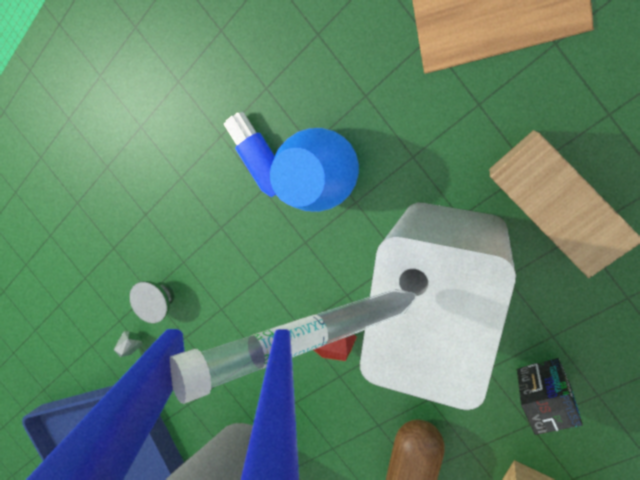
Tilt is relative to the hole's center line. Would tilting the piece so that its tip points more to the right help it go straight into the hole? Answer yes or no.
no
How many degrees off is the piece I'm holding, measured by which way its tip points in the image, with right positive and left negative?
32.6°
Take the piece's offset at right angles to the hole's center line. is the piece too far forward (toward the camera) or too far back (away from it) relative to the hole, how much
too far back, 2.6 mm
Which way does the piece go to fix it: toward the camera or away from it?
Toward the camera, 2.6 mm.
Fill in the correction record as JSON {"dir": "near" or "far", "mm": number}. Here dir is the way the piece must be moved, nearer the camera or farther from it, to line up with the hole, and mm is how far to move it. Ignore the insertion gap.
{"dir": "near", "mm": 2.6}
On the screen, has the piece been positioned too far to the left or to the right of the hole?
It has been positioned too far to the right.
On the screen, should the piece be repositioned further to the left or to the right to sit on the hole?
It should be repositioned further to the left.
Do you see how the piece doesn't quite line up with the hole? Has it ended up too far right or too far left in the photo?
It's ended up too far right.
